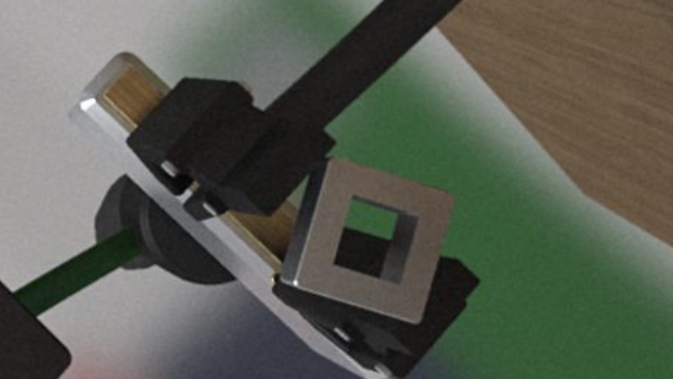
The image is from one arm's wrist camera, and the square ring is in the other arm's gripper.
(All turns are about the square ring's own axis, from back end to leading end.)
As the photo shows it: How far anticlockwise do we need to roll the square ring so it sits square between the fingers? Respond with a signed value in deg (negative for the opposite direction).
-26
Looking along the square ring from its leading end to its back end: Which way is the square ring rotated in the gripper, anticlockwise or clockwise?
Anticlockwise
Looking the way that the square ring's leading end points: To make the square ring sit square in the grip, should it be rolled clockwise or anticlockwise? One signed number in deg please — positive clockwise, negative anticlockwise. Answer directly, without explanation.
-26
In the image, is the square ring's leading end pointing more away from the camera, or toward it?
Toward
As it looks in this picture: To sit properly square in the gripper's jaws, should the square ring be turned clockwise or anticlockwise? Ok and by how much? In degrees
26° clockwise
